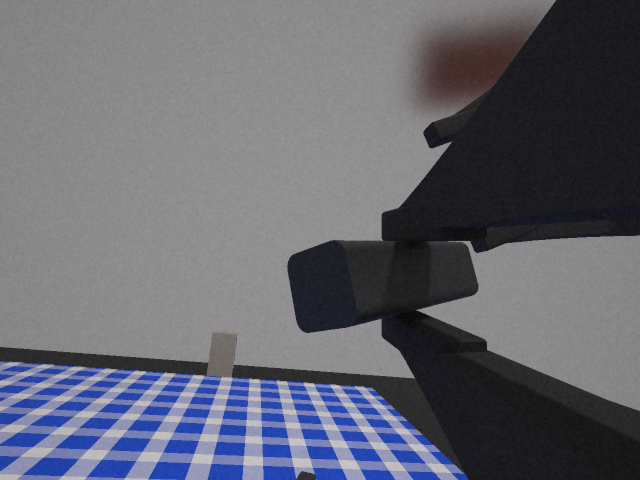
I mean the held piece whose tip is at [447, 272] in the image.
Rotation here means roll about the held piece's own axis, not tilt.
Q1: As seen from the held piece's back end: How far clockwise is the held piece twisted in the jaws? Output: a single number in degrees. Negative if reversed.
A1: -15
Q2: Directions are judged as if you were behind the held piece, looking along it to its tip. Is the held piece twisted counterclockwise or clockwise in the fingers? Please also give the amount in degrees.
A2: 15° counterclockwise
